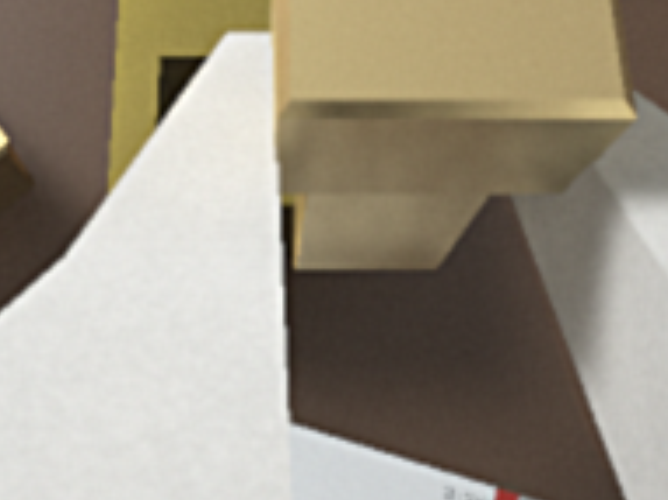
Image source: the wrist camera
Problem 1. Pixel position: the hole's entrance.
(216, 110)
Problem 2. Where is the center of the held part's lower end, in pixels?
(363, 200)
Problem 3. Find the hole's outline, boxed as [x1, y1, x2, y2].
[154, 55, 276, 169]
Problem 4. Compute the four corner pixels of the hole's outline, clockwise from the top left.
(159, 55), (275, 55), (276, 169), (154, 169)
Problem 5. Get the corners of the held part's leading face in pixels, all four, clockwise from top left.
(294, 134), (426, 134), (435, 269), (296, 269)
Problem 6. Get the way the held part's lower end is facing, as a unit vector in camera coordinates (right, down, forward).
[0.00, 0.43, 0.90]
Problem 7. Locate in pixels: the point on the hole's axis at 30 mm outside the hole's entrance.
(208, 36)
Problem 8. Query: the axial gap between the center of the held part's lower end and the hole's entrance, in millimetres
20.0
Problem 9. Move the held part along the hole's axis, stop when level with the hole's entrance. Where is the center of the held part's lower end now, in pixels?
(352, 234)
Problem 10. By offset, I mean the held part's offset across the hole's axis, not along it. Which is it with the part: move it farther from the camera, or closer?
Move it farther from the camera, 17.7 mm.
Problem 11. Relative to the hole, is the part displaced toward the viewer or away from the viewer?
Toward the viewer
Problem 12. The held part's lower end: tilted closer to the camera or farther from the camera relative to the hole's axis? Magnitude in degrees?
0.0°
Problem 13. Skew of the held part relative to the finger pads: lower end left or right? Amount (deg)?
0.0°
